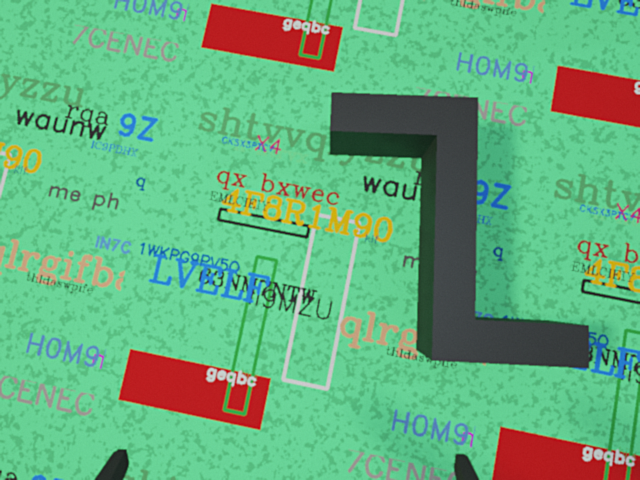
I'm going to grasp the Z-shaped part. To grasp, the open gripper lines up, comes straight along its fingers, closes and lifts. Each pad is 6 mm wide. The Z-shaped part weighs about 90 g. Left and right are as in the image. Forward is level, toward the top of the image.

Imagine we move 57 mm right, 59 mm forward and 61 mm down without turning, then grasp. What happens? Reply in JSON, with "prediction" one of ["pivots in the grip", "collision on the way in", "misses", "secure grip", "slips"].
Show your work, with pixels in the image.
Open fingertips: (344, 248) and (560, 249)
Their height above the table: 29 mm
Way in: clear.
The fingers overlap it by 7 mm from their tips.
Width at the pads: 15 mm
Once gripped, the pads press on it head-on.
Weight: about 90 g
Center of mass: (445, 231)
The pads can hold that.
Answer: {"prediction": "secure grip"}

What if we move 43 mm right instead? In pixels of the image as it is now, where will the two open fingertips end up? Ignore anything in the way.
(297, 457) and (629, 461)

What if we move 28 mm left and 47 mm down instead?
(102, 411) and (339, 414)

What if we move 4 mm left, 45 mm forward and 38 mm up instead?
(37, 276) and (479, 279)

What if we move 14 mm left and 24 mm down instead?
(115, 429) and (388, 433)

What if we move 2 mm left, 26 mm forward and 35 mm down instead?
(166, 340) and (418, 342)

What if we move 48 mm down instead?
(183, 411) and (420, 414)
